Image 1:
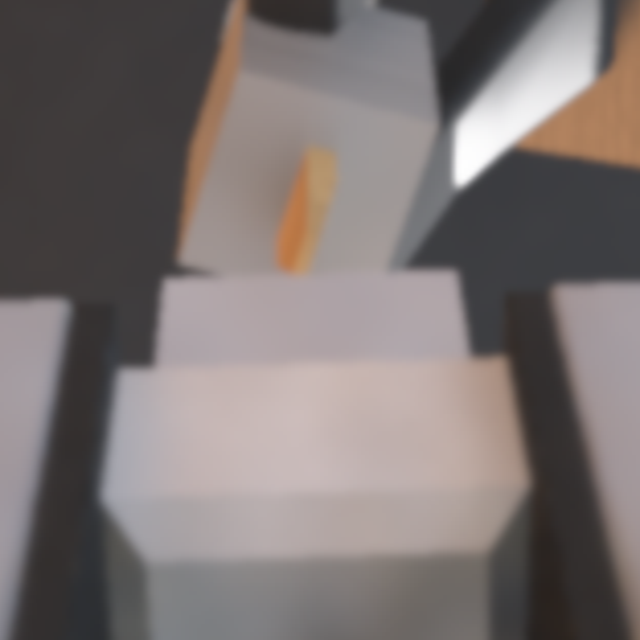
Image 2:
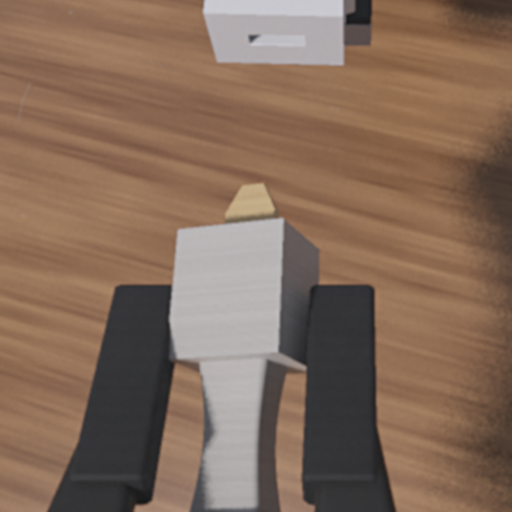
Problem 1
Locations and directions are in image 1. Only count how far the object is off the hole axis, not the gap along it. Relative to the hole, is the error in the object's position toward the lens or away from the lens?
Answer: Away from the lens
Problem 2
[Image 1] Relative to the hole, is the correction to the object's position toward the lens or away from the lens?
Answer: Toward the lens
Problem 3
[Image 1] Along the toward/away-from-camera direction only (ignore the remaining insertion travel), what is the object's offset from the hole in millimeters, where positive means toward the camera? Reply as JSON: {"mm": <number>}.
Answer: {"mm": -2}
